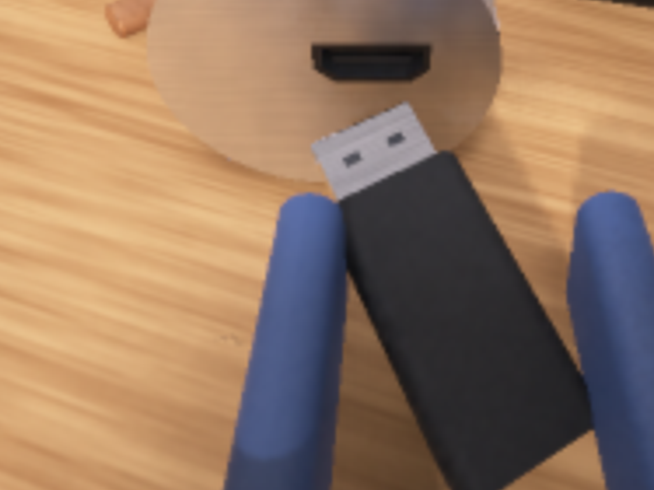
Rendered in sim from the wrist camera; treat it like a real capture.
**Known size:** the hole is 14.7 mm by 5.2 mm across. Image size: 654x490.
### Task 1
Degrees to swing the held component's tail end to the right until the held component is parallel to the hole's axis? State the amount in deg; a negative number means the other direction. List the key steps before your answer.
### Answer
Tip at (359, 128)
30 mm back along its center line: (471, 345)
If it were straight, that would be at (343, 347)
The difference has a component of 133.9 px to the right
At about 9.13 px/mm, that's 133.9 / 9.13 = 14.7 mm
Its tail end leans asin(14.7 / 30) = 29° that way, so its tip points to the left
=> -29
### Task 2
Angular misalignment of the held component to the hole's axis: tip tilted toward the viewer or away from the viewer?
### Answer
Toward
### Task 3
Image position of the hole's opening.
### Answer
(371, 63)
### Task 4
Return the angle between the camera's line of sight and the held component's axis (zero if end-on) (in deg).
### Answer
69 deg
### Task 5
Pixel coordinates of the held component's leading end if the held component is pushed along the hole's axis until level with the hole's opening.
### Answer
(363, 71)
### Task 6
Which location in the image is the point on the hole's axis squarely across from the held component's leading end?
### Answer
(368, 120)
